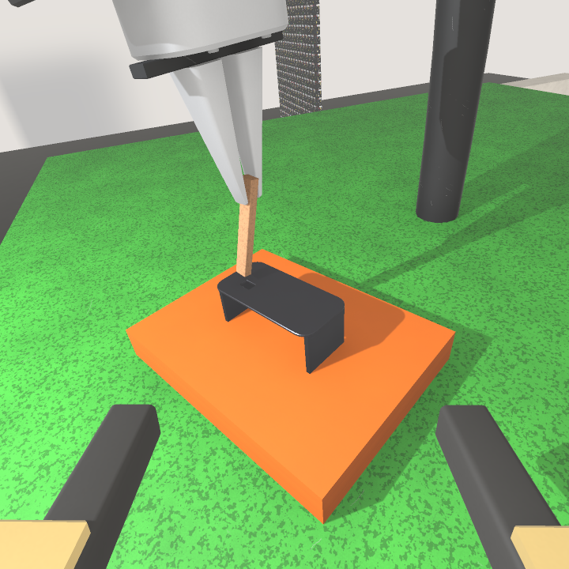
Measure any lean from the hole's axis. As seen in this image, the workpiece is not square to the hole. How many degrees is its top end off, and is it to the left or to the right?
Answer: 11 degrees, to the right
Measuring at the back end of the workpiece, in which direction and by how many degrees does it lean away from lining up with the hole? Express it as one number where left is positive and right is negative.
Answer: -11°
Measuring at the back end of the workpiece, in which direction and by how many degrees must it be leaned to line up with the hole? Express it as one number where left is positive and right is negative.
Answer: +11°
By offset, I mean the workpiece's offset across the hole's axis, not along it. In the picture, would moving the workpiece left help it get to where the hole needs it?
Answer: No
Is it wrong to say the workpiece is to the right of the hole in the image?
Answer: Yes
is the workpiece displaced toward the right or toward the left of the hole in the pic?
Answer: toward the left
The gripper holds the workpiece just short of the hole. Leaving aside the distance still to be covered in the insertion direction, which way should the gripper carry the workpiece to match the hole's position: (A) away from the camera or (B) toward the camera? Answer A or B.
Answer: B
